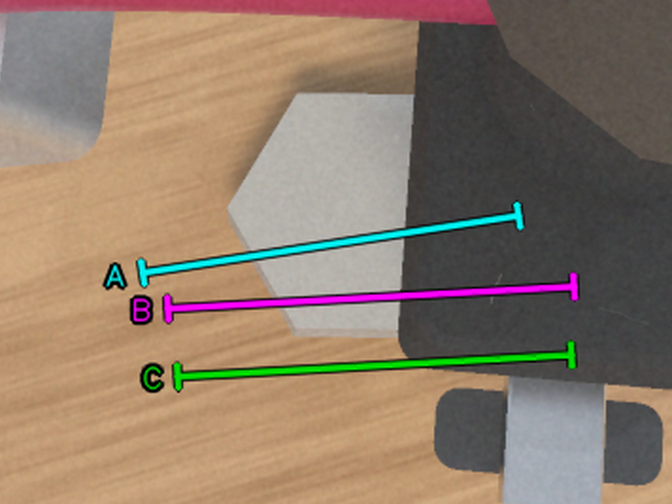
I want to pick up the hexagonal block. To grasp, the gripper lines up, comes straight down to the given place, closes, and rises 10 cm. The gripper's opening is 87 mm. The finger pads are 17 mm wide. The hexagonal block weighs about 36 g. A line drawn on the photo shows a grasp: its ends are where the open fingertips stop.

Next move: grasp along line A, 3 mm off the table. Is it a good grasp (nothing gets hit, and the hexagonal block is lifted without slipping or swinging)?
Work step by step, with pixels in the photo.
Open fingertips: [142, 272] and [518, 215]
Way in: clear.
The fingers overlap it by 13 mm from their tips.
Width at the pads: 58 mm
Once gripped, the pads press on it about 10° from head-on.
Weight: about 36 g
Center of mass: [363, 216], 4 mm horizontally from the middle of where it's gripped
The pads can hold that.
Answer: Yes
